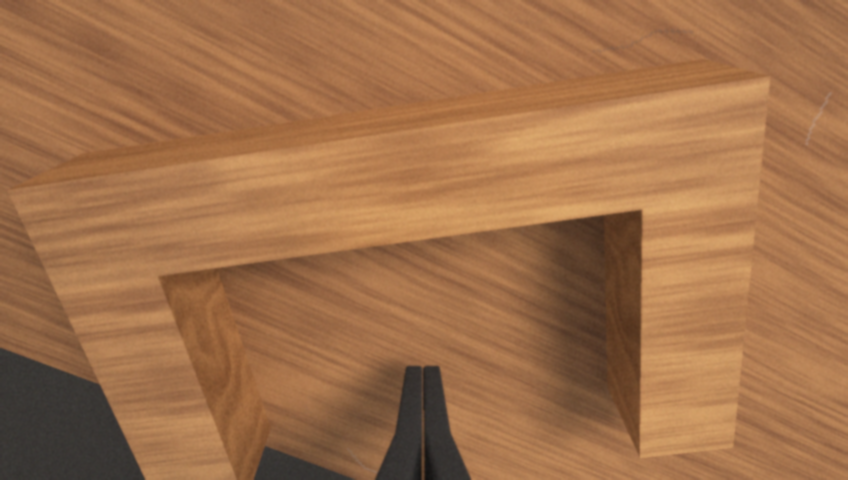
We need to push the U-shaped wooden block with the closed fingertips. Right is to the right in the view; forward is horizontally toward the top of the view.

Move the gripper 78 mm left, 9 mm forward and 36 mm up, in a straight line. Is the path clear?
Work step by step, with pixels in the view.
Path of the gripper's tip: [422, 392] to [82, 467]
Height above the table: 13 mm to 49 mm
Nothing is in the way.
Answer: Yes
